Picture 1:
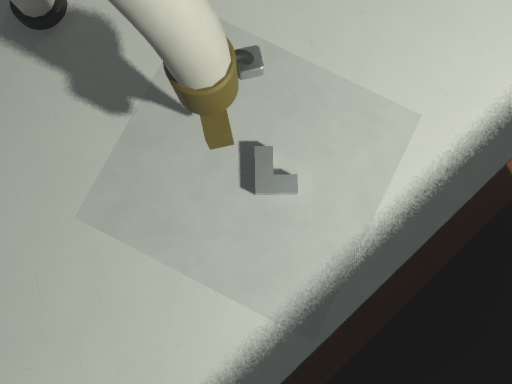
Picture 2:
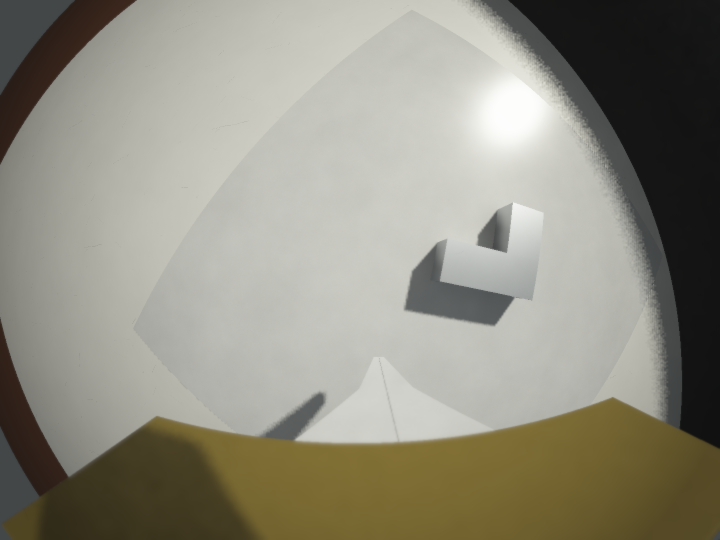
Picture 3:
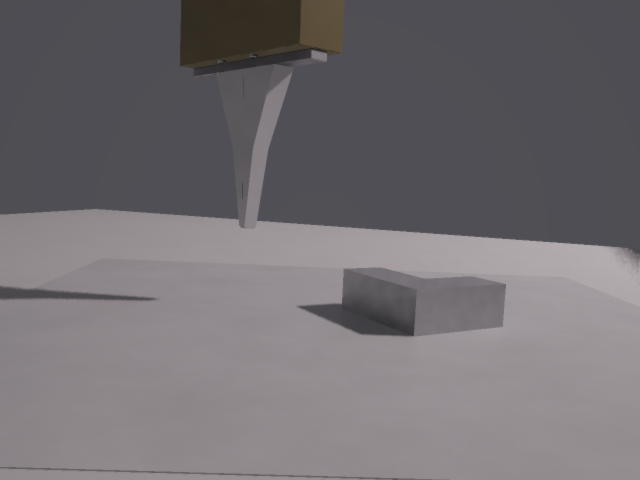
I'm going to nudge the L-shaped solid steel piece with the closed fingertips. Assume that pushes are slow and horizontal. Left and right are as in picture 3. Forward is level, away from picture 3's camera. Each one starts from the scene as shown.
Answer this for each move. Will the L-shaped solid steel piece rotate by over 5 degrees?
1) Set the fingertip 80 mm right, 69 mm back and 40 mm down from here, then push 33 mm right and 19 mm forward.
Yes.
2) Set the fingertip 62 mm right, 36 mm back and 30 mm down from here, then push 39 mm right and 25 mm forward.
Yes.
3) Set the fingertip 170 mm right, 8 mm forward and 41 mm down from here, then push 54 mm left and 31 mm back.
No.
